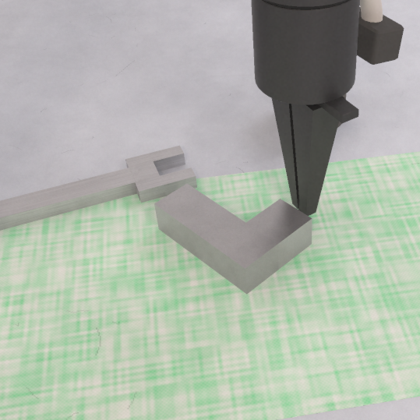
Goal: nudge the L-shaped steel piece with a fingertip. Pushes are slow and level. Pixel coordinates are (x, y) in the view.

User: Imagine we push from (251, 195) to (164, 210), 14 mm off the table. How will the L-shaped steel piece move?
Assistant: It slides, and turns counterclockwise by about 25° (seen from above).
